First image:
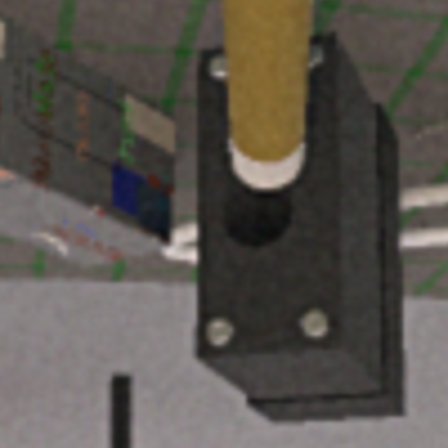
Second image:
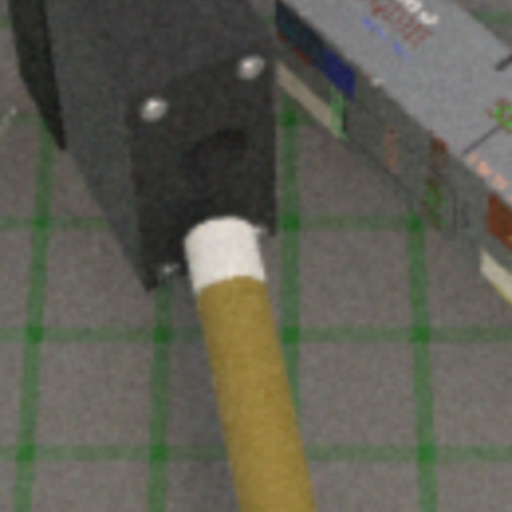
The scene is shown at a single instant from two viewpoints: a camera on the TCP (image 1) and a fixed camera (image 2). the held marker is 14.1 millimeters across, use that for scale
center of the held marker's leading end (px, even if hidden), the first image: [267, 158]
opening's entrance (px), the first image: [257, 213]
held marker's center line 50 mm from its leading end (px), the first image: [267, 47]
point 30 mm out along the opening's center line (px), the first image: [212, 162]
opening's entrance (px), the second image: [215, 153]
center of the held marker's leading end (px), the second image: [218, 234]
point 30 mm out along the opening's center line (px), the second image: [284, 270]
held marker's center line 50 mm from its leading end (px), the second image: [267, 462]
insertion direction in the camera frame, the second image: [-0.43, -0.70, 0.57]
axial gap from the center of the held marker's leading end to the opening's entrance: 13.3 mm
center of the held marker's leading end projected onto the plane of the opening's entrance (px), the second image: [189, 183]
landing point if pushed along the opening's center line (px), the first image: [284, 181]
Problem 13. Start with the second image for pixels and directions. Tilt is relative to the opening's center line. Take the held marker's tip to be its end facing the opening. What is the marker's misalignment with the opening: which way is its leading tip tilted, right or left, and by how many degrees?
Right, 15.4 degrees
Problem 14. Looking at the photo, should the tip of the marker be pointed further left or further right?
It should be pointed further left.
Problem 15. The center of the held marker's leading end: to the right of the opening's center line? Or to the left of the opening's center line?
left
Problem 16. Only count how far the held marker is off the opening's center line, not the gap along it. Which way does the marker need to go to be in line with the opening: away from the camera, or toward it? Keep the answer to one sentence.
It needs to go toward the camera.
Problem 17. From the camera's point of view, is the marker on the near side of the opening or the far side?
The far side.
